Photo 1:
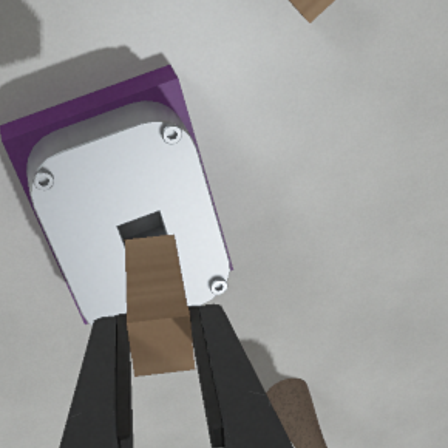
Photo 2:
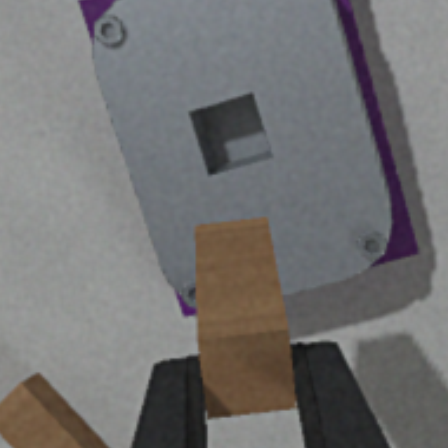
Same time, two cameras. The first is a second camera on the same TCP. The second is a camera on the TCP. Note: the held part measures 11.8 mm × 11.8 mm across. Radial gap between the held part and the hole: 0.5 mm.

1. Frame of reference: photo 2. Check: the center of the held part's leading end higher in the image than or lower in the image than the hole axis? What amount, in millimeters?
15 mm lower

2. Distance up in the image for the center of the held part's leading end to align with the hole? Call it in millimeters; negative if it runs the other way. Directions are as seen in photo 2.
15

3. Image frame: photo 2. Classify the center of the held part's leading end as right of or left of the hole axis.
right

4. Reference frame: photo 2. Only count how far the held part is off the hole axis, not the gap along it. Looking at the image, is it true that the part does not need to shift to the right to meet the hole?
Yes

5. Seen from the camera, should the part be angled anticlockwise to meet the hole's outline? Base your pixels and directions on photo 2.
Yes

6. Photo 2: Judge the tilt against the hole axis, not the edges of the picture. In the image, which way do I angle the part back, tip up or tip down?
Tip down

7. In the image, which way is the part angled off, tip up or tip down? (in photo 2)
Tip up

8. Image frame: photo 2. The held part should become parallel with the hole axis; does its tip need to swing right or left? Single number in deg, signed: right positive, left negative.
9

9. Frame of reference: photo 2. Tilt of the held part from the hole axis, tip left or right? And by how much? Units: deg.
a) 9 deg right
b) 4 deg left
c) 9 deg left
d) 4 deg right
c
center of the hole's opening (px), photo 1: [144, 236]
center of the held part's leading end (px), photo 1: [152, 260]
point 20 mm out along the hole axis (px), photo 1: [159, 274]
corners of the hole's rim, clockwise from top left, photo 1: [116, 226], [159, 210], [171, 246], [130, 261]
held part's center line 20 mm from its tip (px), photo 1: [156, 297]
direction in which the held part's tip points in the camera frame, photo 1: [-0.07, -0.40, 0.91]
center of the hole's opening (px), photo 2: [230, 135]
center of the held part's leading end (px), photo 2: [235, 254]
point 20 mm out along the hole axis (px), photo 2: [216, 150]
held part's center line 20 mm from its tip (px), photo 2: [240, 306]
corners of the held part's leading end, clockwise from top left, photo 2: [194, 225], [267, 216], [274, 283], [203, 291]
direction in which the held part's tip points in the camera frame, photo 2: [-0.07, -0.40, 0.91]
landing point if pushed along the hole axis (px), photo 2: [257, 211]
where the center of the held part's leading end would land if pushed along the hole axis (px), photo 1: [126, 191]

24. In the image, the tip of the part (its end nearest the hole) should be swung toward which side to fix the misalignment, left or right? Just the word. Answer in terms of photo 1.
left

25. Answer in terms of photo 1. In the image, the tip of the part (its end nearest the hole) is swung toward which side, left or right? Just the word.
right

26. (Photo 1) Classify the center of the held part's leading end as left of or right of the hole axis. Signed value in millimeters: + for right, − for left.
0
